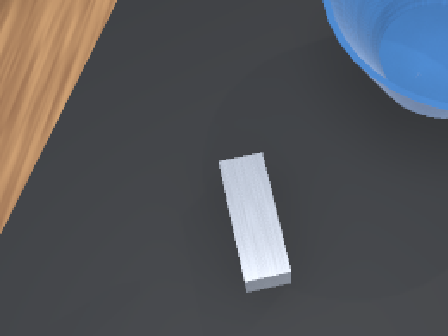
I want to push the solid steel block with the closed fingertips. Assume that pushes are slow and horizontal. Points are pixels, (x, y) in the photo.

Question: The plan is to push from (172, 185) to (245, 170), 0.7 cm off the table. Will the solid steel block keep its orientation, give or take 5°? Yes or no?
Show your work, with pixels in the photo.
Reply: In the photo, it goes mostly right.
The center of mass is at (254, 221).
The push's line passes above the center of mass.
Pushing right, above the center of mass, turns it clockwise.
Answer: No
